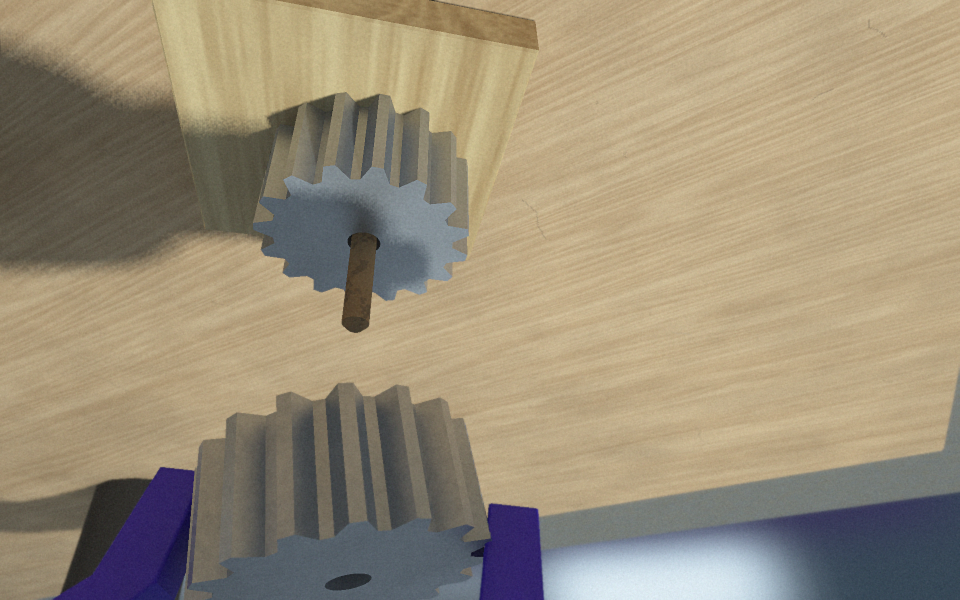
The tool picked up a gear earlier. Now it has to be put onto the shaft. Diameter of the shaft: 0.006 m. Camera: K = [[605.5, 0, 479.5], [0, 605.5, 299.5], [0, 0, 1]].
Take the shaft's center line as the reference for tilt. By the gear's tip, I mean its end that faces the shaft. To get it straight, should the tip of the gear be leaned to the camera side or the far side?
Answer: Lean it 8.8° to the camera side.
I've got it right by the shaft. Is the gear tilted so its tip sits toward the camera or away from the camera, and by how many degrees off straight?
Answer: Tip away from the camera, 8.8°
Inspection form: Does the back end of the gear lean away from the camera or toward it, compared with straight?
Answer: The back end leans 8.8° toward the camera.
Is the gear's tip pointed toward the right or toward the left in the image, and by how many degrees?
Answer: Toward the left, 9.5°
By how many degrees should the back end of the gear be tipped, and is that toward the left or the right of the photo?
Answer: 9.5°, toward the left.
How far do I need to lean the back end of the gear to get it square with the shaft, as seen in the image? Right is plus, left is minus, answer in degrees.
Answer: -9.5°
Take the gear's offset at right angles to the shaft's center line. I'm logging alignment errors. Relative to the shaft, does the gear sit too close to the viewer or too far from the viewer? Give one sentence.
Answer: It sits too far from the viewer.
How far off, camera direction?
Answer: 1.3 mm too far from the camera.
